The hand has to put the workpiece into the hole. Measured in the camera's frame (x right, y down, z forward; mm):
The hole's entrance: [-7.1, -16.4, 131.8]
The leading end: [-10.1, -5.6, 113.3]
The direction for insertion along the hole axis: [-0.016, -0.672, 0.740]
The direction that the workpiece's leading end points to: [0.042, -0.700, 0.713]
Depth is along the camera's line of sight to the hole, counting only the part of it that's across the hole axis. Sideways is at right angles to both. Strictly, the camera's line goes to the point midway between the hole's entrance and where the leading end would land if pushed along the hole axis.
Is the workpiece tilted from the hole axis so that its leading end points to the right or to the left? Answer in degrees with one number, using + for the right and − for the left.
3
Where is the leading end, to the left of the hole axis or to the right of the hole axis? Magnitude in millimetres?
4 mm left
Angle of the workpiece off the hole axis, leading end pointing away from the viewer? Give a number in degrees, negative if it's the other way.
-3
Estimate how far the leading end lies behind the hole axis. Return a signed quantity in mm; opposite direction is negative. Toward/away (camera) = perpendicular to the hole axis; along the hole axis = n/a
-4
